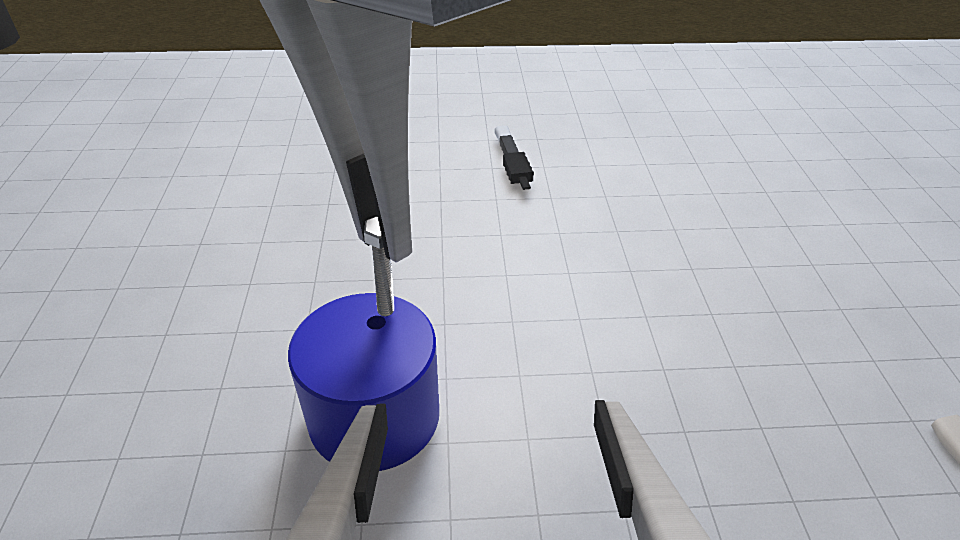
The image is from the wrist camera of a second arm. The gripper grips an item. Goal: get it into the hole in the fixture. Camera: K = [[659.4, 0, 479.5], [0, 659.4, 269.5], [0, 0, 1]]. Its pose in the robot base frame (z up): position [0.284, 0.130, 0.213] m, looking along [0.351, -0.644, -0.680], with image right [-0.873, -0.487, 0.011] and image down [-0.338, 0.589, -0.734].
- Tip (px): (385, 310)
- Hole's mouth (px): (376, 322)
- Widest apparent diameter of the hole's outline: 19 px
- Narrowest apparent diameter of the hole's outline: 14 px
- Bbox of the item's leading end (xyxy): [377, 304, 393, 317]
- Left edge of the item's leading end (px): (377, 311)
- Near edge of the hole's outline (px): (377, 329)
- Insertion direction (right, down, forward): [-0.01, 0.73, 0.68]
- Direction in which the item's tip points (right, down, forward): [-0.06, 0.69, 0.72]
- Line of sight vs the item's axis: 41°
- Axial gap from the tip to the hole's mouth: 2.7 mm
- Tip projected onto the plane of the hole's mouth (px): (386, 316)
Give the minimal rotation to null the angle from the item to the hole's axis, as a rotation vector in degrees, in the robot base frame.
[1, 4, 0]
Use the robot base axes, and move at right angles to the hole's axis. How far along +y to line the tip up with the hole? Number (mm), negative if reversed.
4.3
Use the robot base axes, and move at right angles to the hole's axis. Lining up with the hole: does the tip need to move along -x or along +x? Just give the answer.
+x
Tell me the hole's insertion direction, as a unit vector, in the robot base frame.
[0.00, 0.00, -1.00]
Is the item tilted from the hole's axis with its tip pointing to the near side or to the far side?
Far side
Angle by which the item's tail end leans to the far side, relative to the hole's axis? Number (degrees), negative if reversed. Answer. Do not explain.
-4
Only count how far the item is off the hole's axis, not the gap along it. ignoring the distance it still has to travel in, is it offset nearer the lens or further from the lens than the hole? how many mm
further from the lens, 2.4 mm
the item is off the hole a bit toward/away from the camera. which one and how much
away, 2.4 mm
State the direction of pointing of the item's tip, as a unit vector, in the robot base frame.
[0.07, -0.02, -1.00]
